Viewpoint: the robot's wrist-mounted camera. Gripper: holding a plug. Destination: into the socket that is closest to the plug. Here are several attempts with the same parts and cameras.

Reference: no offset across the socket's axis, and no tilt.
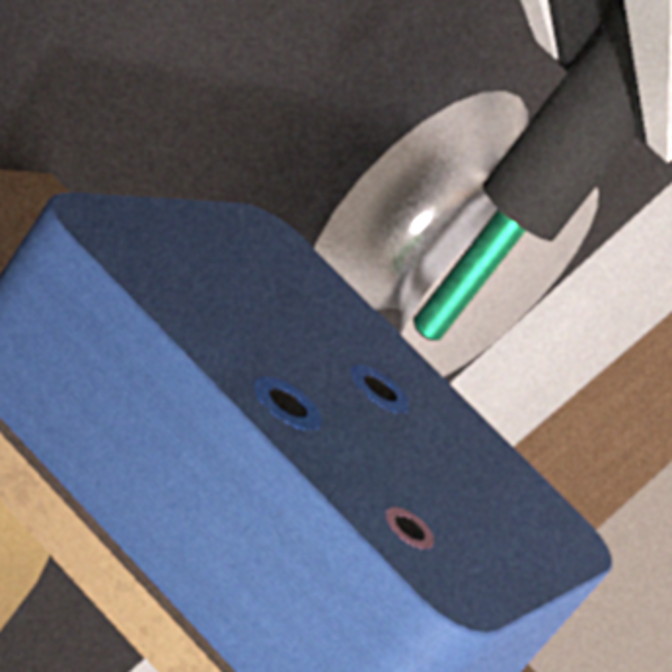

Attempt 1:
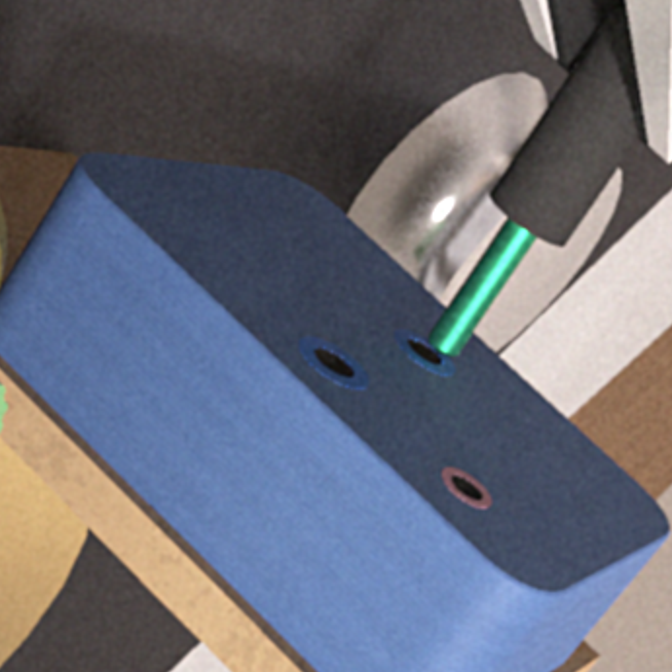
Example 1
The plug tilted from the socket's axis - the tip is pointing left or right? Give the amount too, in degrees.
Right, 2°

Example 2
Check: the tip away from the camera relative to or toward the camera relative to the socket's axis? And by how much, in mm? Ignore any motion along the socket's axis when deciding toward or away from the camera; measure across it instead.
Away, 3.4 mm
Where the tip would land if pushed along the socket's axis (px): (439, 349)
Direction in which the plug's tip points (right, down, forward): [-0.58, 0.77, 0.28]

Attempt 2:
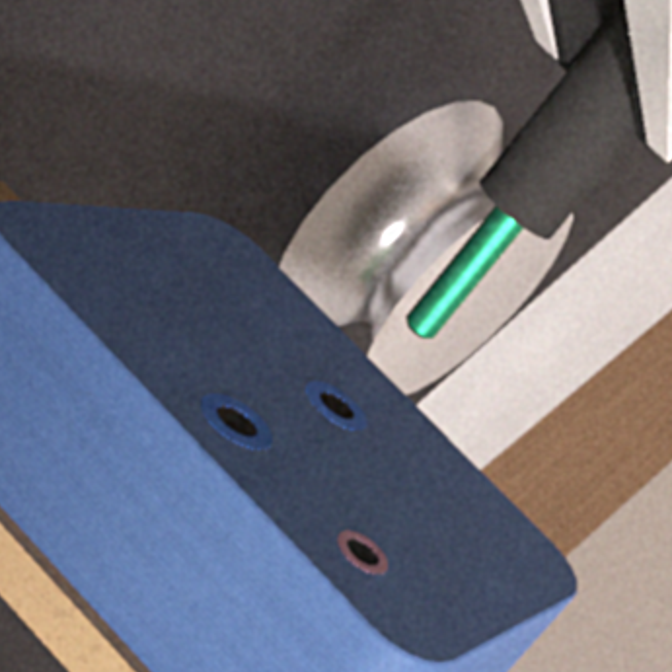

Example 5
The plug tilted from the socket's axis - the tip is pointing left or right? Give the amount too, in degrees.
Left, 1°

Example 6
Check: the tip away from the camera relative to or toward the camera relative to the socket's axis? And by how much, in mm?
Away, 5.1 mm
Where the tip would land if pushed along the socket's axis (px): (361, 401)
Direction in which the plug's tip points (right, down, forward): [-0.65, 0.72, 0.26]
